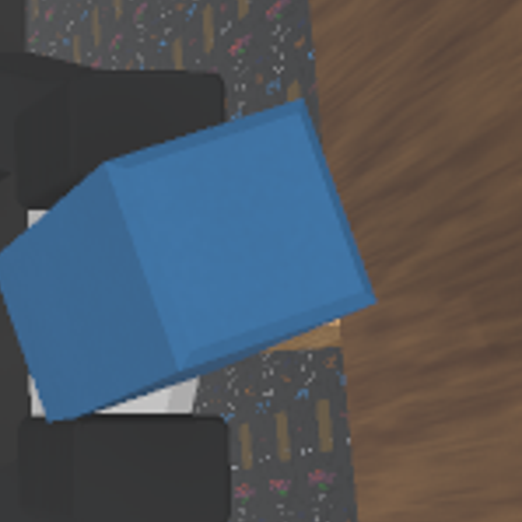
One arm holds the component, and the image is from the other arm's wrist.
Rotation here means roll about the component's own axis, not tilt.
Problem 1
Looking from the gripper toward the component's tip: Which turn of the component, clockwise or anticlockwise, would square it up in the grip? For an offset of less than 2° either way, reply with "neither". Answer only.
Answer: anticlockwise
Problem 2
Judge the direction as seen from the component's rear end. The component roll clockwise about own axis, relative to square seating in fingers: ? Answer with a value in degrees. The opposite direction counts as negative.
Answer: +18
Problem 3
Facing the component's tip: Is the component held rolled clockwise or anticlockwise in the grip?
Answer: anticlockwise
